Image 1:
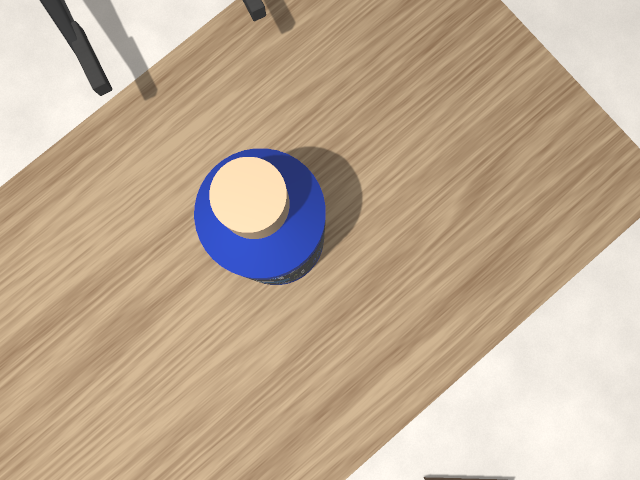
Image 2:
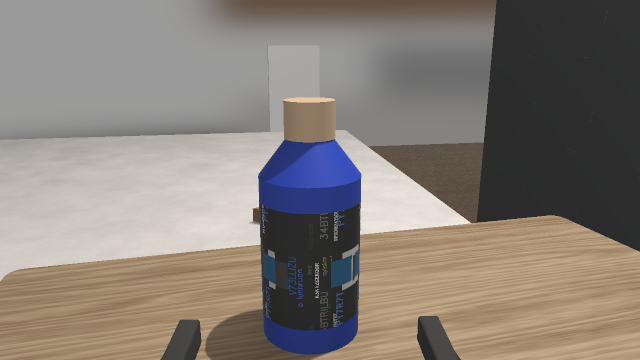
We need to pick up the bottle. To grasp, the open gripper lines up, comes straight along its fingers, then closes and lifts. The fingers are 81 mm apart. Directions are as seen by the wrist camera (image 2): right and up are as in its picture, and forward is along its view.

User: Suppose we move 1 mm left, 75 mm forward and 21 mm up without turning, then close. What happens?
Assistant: It slips out as the fingers close.

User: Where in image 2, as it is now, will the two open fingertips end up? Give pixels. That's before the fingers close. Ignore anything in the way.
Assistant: (233, 246) and (386, 244)

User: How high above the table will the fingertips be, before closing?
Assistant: 62 mm
